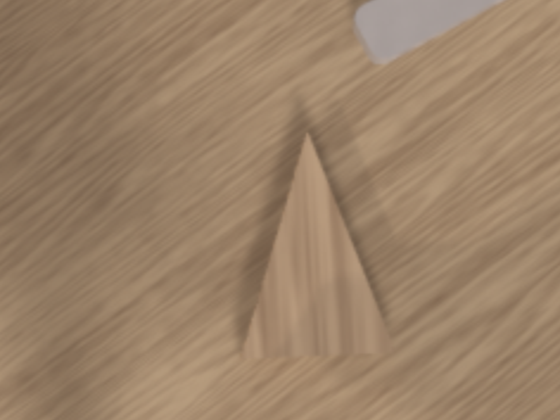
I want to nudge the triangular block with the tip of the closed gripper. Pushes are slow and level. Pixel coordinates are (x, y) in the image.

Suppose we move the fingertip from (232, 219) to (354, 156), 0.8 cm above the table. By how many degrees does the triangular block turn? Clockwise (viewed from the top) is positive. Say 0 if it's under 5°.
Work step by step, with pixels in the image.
In the image, it goes mostly right.
The center of mass is at (313, 281).
The push's line passes above the center of mass.
Pushing right, above the center of mass, turns it clockwise.
Answer: 26
